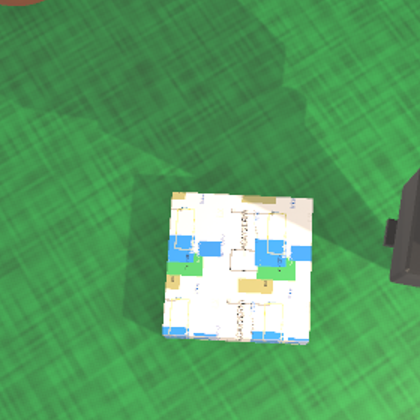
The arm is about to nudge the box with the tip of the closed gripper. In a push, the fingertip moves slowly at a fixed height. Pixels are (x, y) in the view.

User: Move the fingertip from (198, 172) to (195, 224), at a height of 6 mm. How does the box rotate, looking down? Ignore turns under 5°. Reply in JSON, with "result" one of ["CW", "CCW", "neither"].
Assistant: {"result": "CCW"}
